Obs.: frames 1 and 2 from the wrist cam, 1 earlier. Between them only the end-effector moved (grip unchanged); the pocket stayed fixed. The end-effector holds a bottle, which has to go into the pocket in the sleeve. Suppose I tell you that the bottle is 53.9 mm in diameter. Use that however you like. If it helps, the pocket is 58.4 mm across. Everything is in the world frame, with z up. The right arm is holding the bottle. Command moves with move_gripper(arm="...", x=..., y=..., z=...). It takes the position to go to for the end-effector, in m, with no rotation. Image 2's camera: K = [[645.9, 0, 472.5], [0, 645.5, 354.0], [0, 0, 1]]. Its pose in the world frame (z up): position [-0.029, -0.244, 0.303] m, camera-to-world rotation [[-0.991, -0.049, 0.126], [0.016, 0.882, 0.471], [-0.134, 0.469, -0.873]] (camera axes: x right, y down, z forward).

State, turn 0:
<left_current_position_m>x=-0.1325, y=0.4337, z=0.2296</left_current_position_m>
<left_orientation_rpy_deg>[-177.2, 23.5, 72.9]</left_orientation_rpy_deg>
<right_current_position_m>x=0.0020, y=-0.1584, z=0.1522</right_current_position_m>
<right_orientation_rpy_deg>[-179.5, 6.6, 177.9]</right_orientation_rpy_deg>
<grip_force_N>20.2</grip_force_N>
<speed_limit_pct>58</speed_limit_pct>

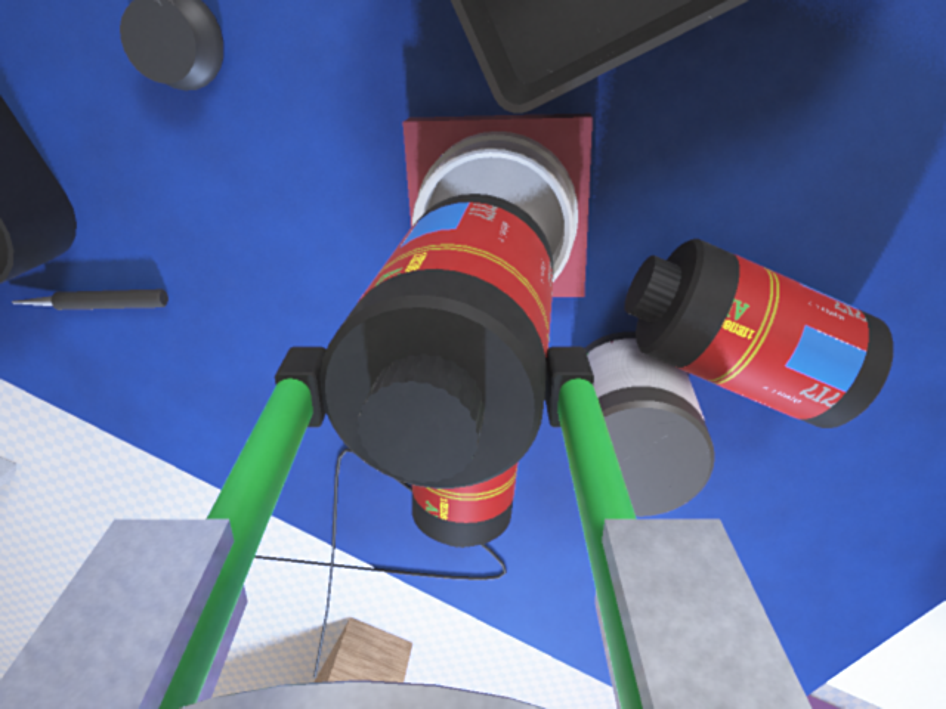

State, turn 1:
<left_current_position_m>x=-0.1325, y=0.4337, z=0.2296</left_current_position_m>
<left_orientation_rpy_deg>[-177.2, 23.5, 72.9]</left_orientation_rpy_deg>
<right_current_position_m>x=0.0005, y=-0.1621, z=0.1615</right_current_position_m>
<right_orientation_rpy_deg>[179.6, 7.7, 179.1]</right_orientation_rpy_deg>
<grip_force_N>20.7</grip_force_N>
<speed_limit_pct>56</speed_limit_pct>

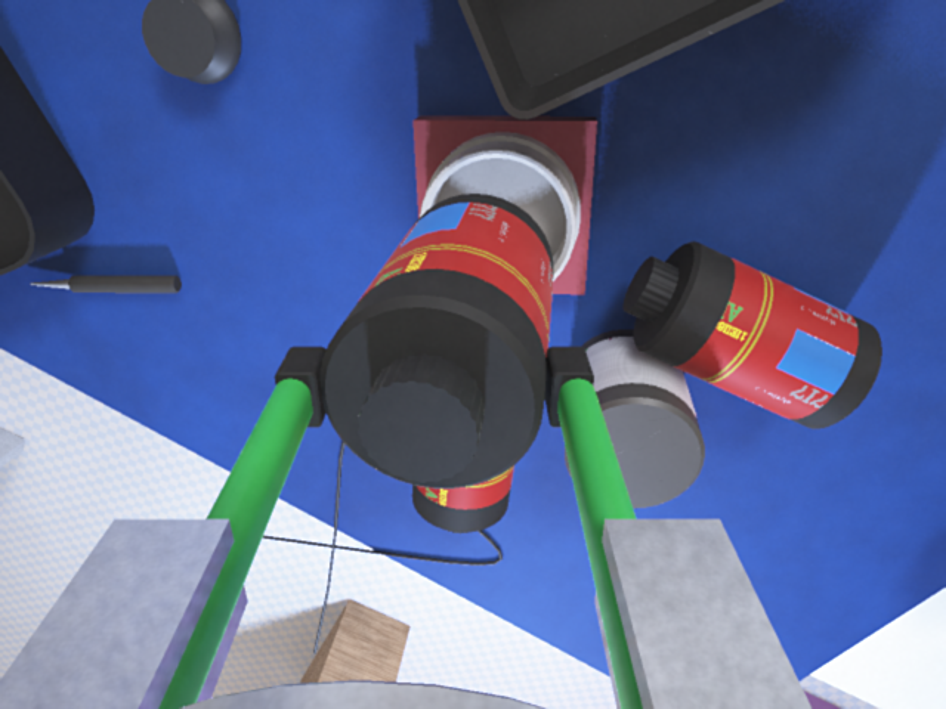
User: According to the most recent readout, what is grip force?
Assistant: 20.7 N
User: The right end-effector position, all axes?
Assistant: x=0.0005, y=-0.1621, z=0.1615
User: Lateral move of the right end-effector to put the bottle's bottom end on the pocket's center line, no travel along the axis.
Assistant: move_gripper(arm="right", x=-0.0015, y=-0.1617, z=0.1615)
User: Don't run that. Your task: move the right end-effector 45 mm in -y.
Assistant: move_gripper(arm="right", x=0.0005, y=-0.2071, z=0.1615)
